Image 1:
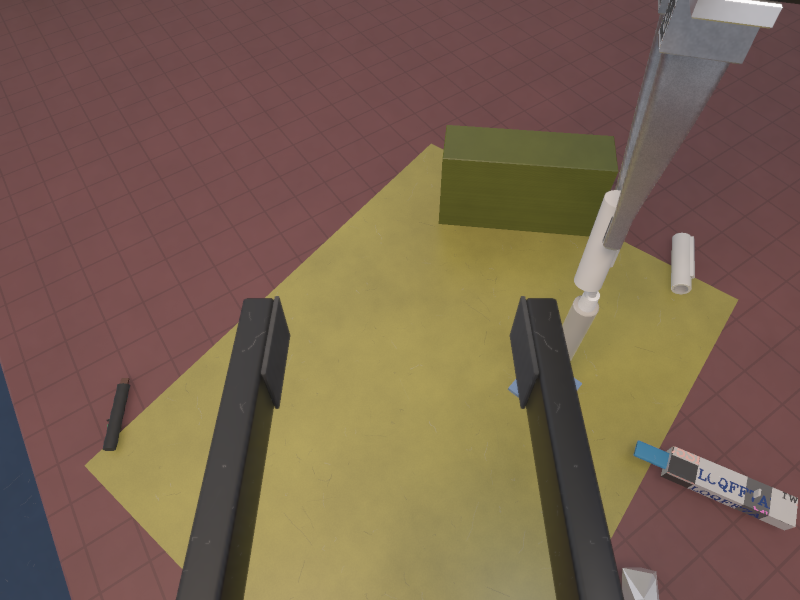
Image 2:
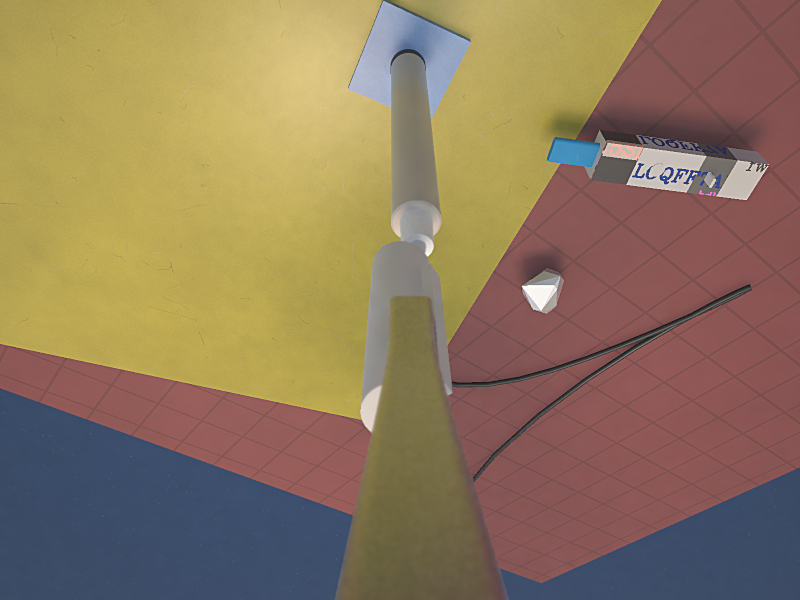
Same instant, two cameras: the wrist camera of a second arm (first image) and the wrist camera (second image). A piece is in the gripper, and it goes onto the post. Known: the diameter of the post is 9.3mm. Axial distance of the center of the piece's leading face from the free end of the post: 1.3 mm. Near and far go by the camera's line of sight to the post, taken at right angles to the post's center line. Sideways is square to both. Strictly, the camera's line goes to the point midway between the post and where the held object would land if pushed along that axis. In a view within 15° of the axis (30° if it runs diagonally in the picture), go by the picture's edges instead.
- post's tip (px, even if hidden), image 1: x=595, y=287
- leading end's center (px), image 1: x=587, y=282
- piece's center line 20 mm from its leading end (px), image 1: x=599, y=254
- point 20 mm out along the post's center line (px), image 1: x=607, y=264
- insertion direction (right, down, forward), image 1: [0.02, 0.54, 0.84]
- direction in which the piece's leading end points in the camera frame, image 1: [-0.02, 0.68, 0.74]
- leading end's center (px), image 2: x=400, y=265
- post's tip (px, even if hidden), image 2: x=418, y=264
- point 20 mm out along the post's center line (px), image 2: x=421, y=319
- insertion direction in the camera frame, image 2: [-0.01, -0.68, 0.73]
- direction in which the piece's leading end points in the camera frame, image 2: [0.00, -0.54, 0.84]
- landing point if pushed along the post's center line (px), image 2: x=400, y=262
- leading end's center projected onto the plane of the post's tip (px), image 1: x=587, y=284
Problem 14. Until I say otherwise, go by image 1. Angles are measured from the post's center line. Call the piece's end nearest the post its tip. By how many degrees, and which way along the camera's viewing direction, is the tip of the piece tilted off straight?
9.9° toward the camera
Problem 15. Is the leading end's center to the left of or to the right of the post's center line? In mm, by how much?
left, 4.6 mm
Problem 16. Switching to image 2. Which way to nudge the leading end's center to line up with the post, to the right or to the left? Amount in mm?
right, 4.5 mm
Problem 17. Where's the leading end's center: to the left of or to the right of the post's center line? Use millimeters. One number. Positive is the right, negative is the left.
-4.5
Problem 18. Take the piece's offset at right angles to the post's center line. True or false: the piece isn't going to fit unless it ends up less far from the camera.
False
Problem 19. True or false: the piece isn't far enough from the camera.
True
